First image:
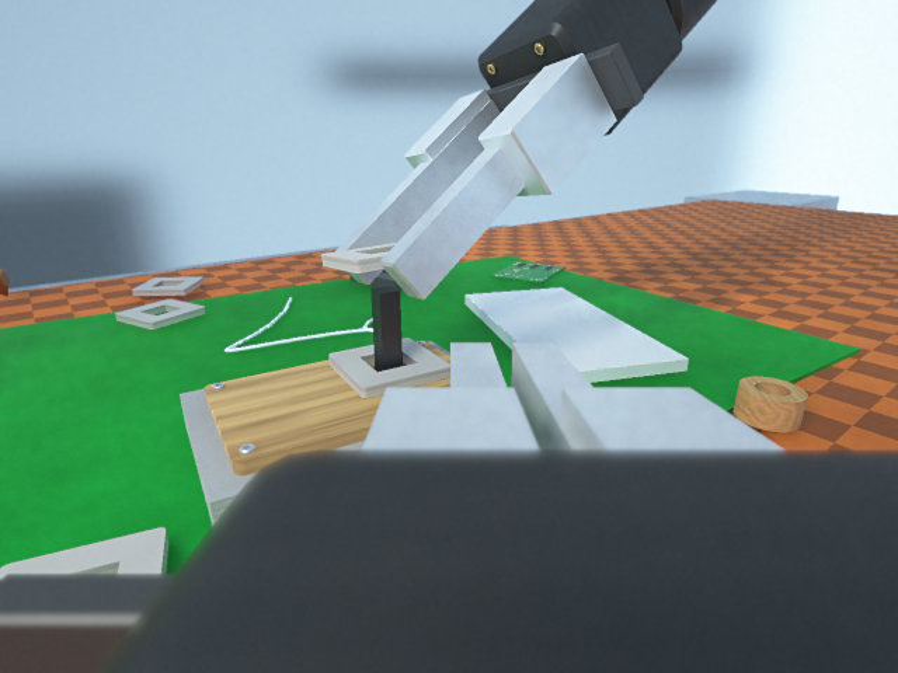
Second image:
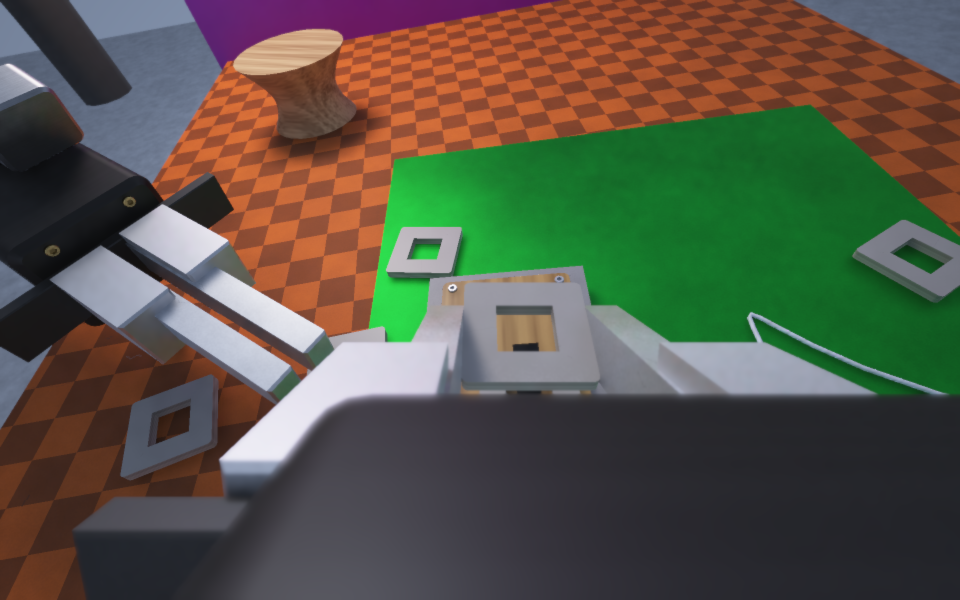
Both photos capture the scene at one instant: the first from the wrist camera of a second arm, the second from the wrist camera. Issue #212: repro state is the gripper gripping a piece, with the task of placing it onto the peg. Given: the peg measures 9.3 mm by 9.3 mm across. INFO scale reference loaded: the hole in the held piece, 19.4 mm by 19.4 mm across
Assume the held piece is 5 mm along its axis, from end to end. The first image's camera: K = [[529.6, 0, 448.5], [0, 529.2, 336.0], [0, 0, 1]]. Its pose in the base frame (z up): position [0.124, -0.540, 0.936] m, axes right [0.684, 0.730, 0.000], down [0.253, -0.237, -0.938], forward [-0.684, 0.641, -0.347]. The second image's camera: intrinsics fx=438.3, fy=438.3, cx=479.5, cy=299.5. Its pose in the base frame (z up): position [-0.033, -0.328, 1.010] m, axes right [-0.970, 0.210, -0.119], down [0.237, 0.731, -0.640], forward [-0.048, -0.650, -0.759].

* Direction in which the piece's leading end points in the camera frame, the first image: [0.10, 0.96, 0.27]
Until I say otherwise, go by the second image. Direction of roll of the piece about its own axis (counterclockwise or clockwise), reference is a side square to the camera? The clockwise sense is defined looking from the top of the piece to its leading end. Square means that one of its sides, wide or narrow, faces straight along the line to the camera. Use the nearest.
Counterclockwise
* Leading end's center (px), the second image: [525, 337]
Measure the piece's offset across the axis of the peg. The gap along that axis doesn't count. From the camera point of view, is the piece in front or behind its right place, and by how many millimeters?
In front, 0.7 mm
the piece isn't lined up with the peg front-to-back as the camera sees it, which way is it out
forward, toward the camera
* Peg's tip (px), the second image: [526, 354]
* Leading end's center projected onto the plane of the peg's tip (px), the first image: [387, 289]
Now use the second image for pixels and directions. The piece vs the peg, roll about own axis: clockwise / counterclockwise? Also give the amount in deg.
0°
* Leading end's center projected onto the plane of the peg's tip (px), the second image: [526, 356]
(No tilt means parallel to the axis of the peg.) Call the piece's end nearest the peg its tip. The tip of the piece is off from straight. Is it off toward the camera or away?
toward
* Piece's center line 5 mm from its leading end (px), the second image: [526, 327]
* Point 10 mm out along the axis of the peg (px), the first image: [384, 266]
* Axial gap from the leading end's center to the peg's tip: 11.7 mm
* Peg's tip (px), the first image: [385, 289]
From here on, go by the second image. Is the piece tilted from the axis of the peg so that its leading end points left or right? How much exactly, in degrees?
Left, 7°
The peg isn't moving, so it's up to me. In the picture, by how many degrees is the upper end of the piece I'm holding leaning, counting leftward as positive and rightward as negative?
-7°
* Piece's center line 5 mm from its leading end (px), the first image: [384, 249]
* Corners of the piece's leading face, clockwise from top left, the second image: [464, 292], [577, 292], [598, 391], [461, 391]
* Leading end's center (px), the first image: [385, 262]
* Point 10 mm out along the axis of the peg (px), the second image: [525, 338]
